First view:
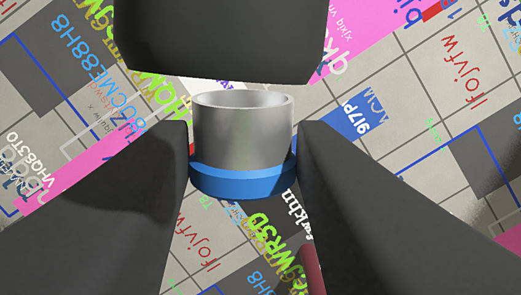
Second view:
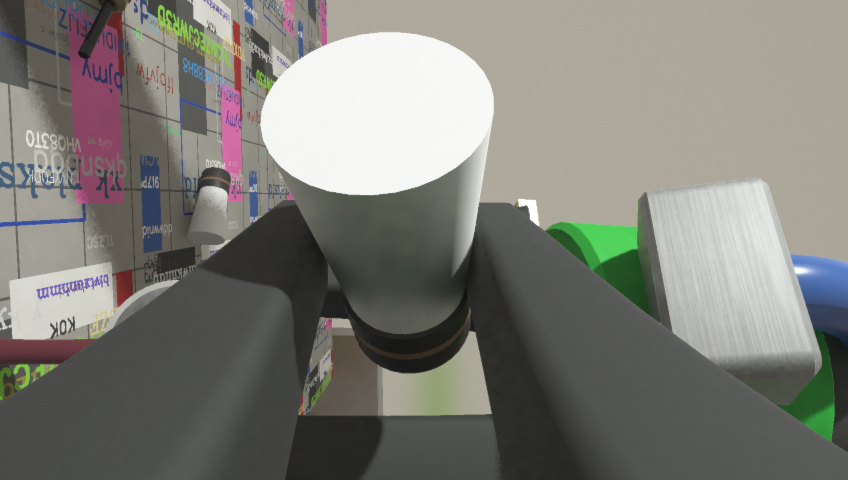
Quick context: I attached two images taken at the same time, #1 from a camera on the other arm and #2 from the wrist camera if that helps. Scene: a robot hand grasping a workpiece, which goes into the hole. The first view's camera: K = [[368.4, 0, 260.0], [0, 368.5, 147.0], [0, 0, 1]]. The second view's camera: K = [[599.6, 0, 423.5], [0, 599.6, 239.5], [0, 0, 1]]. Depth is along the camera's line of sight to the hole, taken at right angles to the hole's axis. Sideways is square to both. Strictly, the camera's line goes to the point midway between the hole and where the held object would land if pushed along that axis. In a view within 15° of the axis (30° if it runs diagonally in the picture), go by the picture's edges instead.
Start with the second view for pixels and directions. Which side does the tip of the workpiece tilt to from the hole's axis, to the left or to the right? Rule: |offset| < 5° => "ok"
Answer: ok
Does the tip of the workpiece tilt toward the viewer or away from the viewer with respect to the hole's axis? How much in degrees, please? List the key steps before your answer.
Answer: Tip at [413, 324]
50 mm back along its center line: [384, 153]
If it were straight, that would be at [423, 175]
The difference has a component of 37.3 px away from the viewer
At about 6.4 px/mm, that's 37.3 / 6.4 = 5.8 mm
Its tail end leans asin(5.8 / 50) = 7° that way, so its tip points toward the viewer
So: 7° toward
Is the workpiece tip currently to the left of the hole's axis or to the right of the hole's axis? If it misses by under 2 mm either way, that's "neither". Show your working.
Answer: Tip at [413, 324], hole at [166, 335]
Gap along the axis ≈ 13.0 mm
Pushed straight in, it lands at [411, 347]
Its miss has a component of 221.4 px to the right
Scale that way ≈ 4.72 px/mm
Offset = 221.4 / 4.72 = 46.9 mm
So: right
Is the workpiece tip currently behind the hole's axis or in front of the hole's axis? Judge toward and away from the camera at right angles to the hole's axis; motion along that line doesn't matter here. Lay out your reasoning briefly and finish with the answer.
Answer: The second view: tip at [413, 324], hole at [166, 335]
The first view: tip at [219, 75], hole at [243, 97]
Let g be the gap along the axis, d the offset away from the second view's camera, and s the offset to the right in the second view
s ≈ 46.9 mm
In the second view it looks -28.5 mm out along the axis: 0.49 g + 0.82 d - 0.29 s = -28.5
In the first view it looks 2.5 mm out along the axis: 0.98 g + 0.08 d - 0.17 s = 2.5
Solving: g = 12.8 mm, d = -25.8 mm
So: in front
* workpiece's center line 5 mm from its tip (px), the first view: [222, 31]
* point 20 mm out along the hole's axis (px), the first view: [242, 18]
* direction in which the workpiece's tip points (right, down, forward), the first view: [-0.09, 0.97, 0.22]
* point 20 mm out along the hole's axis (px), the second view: [132, 296]
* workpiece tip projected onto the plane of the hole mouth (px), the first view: [222, 178]
